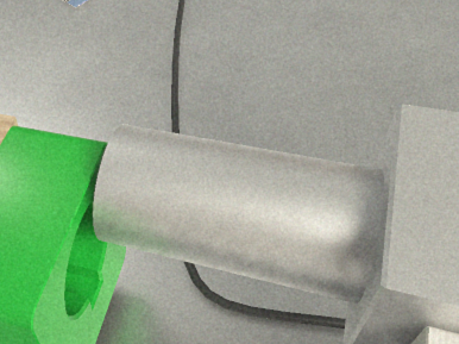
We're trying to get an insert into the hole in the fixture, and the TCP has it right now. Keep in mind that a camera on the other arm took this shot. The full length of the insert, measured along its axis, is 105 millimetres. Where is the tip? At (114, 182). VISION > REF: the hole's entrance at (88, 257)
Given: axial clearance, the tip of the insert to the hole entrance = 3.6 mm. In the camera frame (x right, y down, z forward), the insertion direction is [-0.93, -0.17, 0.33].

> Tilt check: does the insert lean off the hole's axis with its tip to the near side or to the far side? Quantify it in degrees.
0 deg
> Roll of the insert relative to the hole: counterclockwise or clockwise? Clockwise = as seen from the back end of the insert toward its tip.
Counterclockwise
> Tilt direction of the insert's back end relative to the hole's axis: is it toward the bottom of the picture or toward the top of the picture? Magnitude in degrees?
0 deg
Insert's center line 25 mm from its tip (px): (193, 198)
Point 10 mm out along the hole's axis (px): (119, 264)
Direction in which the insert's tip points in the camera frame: [-0.93, -0.18, 0.33]
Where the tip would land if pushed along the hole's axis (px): (103, 180)
